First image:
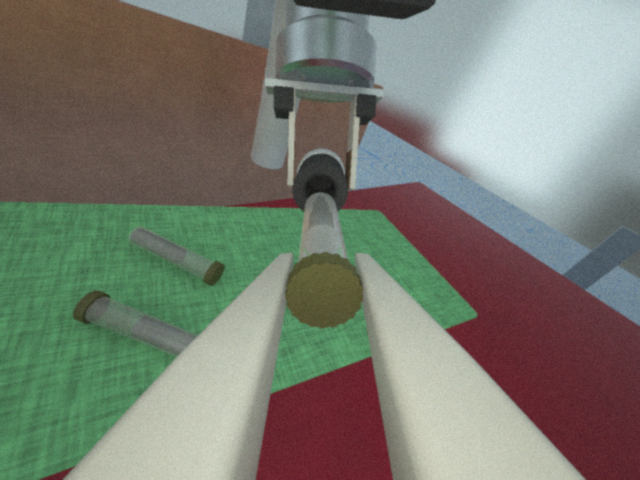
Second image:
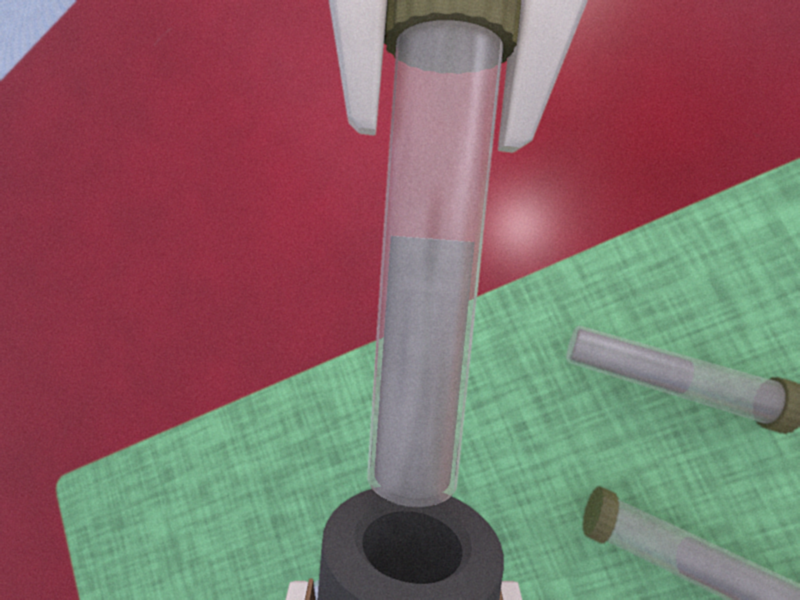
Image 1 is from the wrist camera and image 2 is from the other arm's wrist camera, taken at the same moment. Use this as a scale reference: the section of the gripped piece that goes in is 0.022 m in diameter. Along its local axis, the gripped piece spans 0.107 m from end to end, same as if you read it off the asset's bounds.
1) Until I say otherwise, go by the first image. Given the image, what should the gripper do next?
Move the gripped piece 0.6 mm to the left and 9.5 mm nearer to the camera. Then push it straight in.
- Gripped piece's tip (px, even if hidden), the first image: (320,207)
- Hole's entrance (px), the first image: (320,191)
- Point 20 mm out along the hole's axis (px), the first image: (319,199)
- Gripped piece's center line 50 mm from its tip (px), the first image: (321,234)
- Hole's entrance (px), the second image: (413,536)
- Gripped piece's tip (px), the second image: (411,480)
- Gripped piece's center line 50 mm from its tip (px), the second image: (429,278)
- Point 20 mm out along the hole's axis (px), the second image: (422,452)
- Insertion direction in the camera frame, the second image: [-0.10, 0.99, 0.12]
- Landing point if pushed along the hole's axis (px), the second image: (408,509)
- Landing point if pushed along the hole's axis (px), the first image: (320,204)
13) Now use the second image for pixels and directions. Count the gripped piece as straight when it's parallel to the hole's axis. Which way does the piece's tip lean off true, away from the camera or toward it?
Away
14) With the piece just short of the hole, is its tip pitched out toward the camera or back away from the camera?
Back away from the camera
